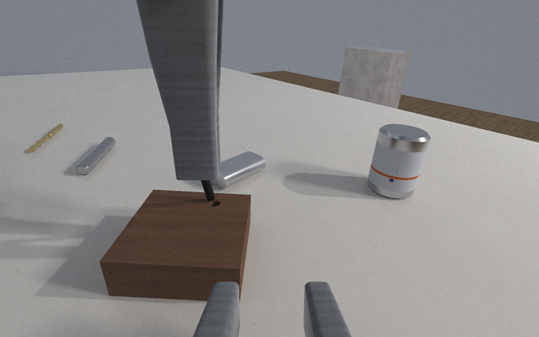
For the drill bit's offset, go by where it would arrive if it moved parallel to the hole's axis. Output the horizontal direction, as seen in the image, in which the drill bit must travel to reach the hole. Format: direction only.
right
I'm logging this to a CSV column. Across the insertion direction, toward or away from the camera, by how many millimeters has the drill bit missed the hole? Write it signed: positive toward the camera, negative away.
-2.3
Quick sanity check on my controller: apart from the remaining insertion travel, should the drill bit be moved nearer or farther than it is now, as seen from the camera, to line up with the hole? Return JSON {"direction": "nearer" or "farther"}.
{"direction": "nearer"}
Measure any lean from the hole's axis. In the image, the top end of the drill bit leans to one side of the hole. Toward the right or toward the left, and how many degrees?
Toward the left, 8°
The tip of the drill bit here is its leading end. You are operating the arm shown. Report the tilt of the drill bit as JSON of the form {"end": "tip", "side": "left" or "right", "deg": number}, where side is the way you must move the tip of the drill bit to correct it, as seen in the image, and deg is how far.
{"end": "tip", "side": "left", "deg": 8}
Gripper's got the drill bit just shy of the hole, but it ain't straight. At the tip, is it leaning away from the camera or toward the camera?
Away
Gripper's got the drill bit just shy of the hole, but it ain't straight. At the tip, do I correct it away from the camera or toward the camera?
Toward
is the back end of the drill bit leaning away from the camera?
no
